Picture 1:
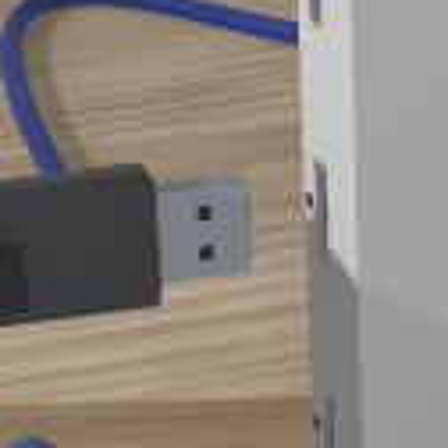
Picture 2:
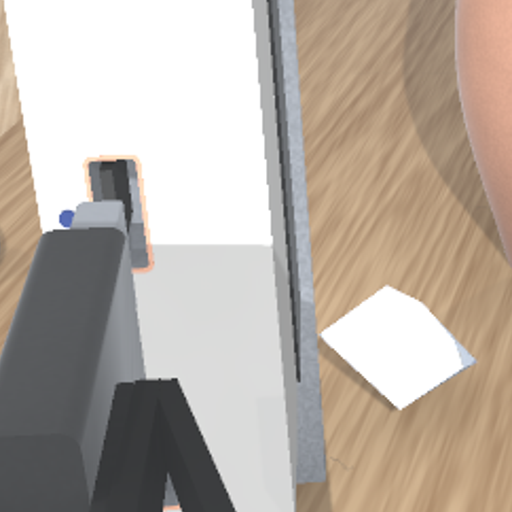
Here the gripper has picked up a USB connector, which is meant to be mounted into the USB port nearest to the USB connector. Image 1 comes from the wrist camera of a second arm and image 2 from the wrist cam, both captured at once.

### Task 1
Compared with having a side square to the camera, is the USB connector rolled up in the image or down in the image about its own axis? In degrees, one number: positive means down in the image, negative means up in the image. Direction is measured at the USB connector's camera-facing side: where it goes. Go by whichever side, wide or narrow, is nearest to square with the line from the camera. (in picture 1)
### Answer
20
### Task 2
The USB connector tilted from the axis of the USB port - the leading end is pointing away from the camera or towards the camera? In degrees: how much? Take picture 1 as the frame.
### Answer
0°
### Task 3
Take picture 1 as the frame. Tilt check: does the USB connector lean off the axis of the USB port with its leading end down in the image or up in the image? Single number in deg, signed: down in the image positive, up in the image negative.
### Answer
0
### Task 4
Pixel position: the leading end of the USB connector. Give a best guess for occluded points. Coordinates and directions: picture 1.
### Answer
[245, 221]
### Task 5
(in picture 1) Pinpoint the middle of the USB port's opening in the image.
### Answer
[321, 212]
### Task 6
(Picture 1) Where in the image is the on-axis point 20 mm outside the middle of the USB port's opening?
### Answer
[167, 232]
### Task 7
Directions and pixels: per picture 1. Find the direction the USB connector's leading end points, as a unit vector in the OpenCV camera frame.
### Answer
[0.98, -0.13, 0.12]
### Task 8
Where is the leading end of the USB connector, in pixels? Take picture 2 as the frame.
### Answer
[107, 255]
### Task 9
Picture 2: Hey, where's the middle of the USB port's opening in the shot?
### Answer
[119, 215]
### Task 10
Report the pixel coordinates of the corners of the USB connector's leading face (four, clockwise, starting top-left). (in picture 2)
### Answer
[76, 201], [122, 199], [137, 307], [93, 310]
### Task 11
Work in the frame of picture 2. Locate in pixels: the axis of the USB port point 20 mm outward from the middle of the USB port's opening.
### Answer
[97, 301]
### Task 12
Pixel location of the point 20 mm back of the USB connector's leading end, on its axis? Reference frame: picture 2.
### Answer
[84, 353]
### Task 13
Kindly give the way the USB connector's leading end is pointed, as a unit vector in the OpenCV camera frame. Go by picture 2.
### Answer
[-0.06, -0.51, 0.86]
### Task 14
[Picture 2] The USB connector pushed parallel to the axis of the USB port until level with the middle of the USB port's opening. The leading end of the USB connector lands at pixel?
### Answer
[117, 215]
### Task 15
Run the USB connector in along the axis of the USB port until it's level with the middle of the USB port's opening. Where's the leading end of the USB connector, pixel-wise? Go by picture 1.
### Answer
[321, 212]
